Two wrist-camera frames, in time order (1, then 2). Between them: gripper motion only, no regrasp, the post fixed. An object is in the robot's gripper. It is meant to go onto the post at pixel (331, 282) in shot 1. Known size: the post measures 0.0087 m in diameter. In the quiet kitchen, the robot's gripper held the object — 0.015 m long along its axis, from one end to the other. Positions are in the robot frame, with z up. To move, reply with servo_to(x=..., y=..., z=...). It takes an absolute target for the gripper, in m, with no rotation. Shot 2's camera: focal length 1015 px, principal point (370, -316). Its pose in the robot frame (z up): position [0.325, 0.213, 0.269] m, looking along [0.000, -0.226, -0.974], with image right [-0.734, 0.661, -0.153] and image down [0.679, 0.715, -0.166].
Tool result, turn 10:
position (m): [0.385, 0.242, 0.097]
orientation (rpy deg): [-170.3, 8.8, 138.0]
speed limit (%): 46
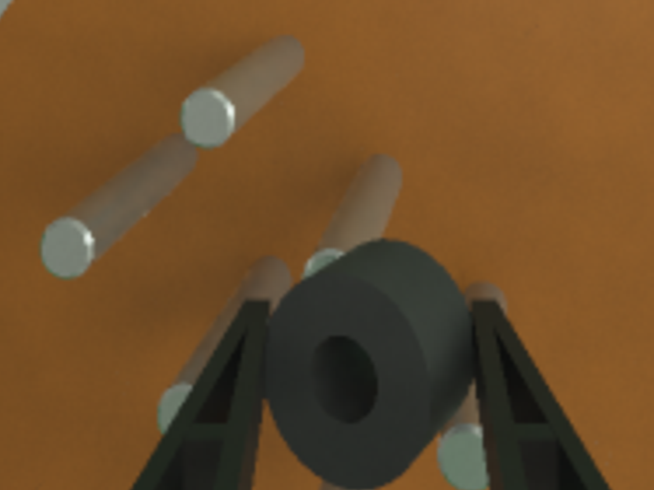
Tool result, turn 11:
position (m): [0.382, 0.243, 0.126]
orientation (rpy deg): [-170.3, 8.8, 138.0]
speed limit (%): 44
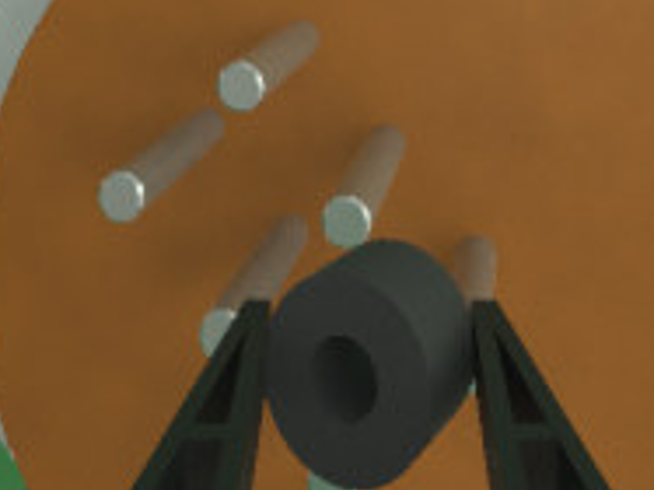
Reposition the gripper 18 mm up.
servo_to(x=0.382, y=0.243, z=0.144)
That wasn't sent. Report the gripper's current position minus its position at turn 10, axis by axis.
[-0.003, 0.001, 0.029]
